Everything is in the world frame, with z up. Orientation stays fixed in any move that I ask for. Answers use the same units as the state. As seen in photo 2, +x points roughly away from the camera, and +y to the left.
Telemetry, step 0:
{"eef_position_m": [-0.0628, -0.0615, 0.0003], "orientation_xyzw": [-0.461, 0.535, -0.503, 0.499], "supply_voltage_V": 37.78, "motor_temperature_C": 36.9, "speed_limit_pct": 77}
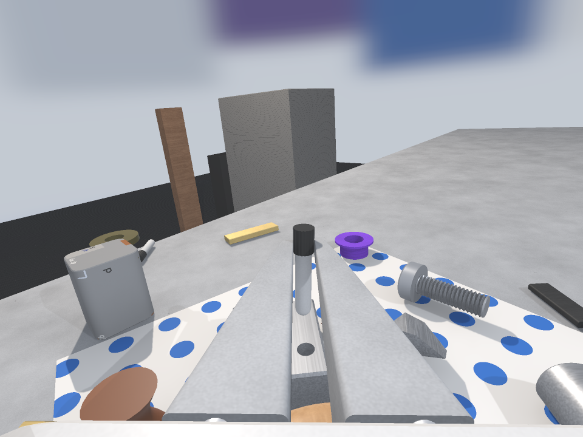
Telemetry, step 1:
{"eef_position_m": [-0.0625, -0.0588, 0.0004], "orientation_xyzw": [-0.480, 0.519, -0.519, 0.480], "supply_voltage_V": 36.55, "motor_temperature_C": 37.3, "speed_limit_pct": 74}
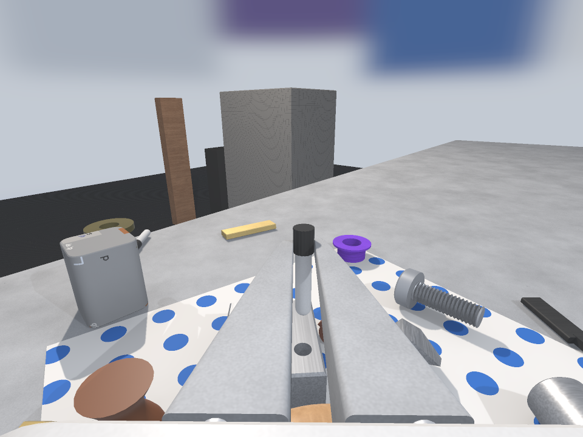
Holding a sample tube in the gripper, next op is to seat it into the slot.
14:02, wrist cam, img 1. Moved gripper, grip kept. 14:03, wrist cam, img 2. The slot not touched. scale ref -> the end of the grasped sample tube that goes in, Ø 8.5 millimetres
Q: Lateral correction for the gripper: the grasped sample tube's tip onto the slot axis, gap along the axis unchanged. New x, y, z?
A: [-0.0631, -0.0588, 0.0004]
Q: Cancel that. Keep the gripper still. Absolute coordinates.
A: [-0.0625, -0.0588, 0.0004]
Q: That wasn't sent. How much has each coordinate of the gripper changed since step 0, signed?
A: [0.0003, 0.0027, 0.0001]
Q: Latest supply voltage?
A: 36.55 V
